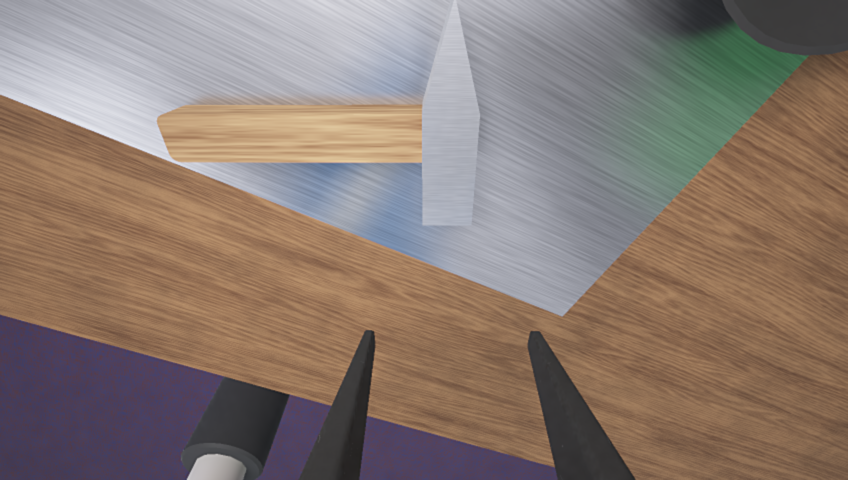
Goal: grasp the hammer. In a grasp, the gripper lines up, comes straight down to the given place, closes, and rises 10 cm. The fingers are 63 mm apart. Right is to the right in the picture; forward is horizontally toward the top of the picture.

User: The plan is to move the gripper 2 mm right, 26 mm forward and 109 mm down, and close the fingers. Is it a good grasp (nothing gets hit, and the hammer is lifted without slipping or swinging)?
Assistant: Yes

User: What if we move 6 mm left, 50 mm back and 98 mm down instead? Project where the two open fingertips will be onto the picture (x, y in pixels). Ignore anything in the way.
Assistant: (387, 280) and (476, 281)

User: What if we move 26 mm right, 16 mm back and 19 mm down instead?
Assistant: (436, 331) and (568, 332)

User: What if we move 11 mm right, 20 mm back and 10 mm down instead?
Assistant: (403, 351) and (539, 352)

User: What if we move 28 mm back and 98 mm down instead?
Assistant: (395, 255) and (488, 255)
